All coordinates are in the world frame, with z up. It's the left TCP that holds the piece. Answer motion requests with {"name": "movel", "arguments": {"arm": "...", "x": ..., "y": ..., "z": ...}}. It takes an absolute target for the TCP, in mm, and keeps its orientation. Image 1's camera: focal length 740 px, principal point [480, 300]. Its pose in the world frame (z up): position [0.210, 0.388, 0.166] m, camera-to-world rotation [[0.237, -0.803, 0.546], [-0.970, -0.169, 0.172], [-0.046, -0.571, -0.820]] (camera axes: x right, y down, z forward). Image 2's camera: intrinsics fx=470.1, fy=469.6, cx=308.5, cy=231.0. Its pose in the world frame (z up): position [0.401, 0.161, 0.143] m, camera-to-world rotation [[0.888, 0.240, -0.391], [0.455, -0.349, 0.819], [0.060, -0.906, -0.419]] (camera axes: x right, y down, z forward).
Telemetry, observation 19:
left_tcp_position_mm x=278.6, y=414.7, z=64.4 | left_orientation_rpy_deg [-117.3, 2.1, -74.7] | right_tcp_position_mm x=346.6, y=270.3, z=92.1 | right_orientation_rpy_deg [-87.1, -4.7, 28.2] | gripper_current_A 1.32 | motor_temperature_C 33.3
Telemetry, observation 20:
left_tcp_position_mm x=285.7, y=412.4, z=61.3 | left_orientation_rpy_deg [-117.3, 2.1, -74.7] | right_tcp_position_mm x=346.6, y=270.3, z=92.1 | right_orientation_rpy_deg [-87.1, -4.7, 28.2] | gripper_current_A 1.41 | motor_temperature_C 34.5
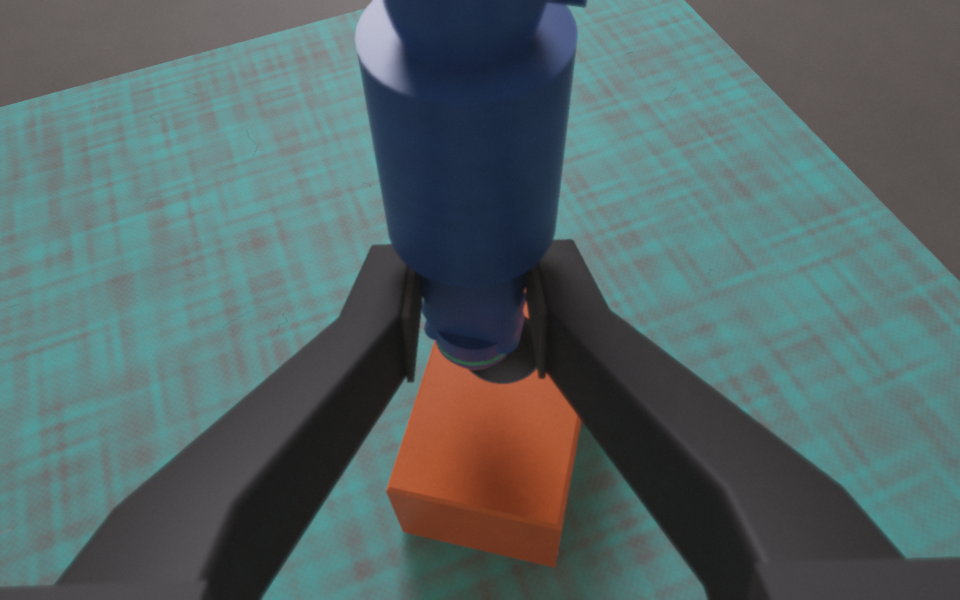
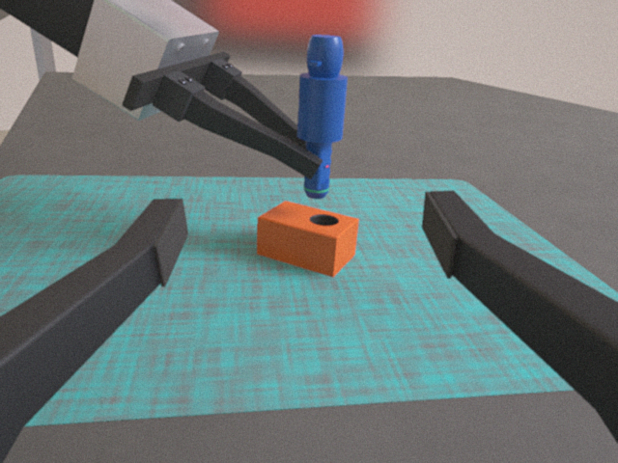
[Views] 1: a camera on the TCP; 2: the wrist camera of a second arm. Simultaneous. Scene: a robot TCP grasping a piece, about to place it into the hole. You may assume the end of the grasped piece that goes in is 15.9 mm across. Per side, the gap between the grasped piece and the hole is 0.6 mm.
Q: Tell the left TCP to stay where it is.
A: {"name": "movel", "arguments": {"arm": "left", "x": 285.7, "y": 412.4, "z": 61.3}}
